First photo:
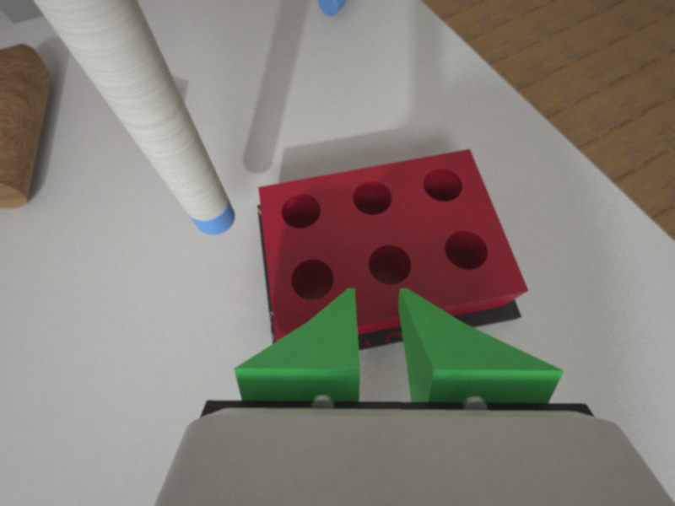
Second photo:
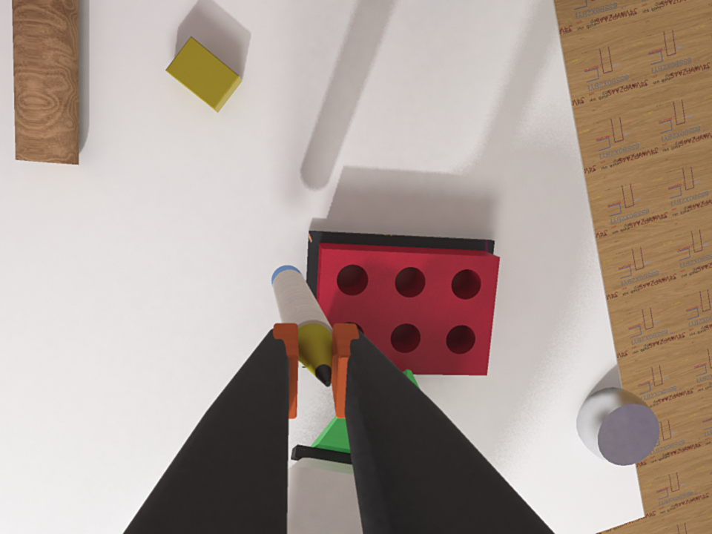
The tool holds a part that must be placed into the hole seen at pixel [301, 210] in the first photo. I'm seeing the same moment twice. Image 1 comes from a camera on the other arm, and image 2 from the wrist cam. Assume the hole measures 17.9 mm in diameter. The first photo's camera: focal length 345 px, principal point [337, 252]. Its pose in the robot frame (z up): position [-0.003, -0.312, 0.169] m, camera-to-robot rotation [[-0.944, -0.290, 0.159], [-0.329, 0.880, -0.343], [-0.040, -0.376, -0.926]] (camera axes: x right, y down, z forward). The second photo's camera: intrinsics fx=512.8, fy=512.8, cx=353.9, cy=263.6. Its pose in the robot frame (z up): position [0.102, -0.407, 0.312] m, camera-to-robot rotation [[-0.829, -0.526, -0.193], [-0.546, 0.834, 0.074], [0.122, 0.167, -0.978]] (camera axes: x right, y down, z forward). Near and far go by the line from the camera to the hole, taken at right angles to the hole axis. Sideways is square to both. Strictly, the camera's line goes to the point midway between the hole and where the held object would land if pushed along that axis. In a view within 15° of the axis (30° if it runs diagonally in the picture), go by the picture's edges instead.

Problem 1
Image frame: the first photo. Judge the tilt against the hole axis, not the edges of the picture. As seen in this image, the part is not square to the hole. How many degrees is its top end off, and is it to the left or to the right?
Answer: 4.7 degrees, to the right
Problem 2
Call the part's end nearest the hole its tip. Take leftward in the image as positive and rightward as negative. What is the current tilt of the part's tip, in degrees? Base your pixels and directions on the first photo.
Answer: 4.7°
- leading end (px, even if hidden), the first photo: [215, 218]
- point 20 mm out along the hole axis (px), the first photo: [294, 186]
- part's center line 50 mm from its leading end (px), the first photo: [169, 138]
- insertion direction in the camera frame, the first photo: [0.04, 0.38, 0.93]
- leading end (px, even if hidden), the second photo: [286, 280]
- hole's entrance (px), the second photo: [352, 280]
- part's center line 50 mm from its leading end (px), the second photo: [296, 303]
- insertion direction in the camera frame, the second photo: [-0.12, -0.17, 0.98]
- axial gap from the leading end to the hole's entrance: 6.8 mm
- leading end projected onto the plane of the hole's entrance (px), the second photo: [287, 277]
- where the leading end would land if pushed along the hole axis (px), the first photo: [221, 225]
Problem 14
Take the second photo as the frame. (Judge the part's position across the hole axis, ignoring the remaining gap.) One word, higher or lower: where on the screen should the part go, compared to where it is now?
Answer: lower
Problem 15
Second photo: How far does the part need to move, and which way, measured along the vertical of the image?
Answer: 2.3 mm toward the bottom
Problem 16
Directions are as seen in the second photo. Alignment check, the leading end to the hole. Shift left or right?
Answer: right
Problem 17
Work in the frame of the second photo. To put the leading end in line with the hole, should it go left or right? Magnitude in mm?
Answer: right, 36.4 mm
